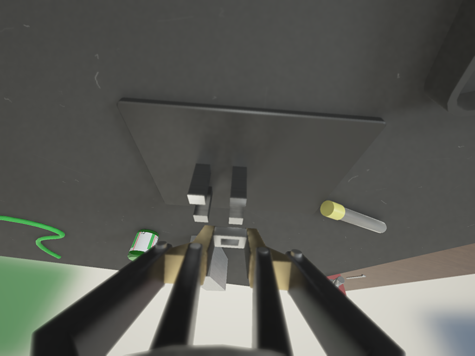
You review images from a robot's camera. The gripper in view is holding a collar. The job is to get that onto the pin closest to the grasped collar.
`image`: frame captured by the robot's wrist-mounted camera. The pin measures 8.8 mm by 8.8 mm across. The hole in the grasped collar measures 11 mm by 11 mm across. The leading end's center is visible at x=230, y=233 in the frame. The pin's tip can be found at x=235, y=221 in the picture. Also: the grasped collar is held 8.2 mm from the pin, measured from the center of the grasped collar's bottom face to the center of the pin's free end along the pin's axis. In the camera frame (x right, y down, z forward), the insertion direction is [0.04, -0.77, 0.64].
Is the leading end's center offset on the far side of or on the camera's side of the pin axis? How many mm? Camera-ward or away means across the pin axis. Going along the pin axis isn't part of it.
0.8 mm to the far side

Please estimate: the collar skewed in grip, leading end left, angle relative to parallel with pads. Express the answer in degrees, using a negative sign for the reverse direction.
0

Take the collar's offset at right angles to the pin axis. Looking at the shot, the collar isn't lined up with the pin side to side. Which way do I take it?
Right

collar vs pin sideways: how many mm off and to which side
3.0 mm, left

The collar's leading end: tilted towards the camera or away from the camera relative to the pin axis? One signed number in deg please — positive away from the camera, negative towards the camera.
0

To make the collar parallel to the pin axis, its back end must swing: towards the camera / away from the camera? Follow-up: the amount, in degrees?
0 degrees

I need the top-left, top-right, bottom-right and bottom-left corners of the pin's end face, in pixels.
x=229, y=217, x=243, y=218, x=242, y=224, x=228, y=223

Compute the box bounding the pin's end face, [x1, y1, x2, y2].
[228, 217, 243, 224]

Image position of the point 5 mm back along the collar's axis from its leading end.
x=229, y=241

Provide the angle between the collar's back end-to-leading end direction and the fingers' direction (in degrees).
45

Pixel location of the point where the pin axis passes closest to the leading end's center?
x=235, y=233

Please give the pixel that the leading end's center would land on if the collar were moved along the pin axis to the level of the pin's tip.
x=231, y=221
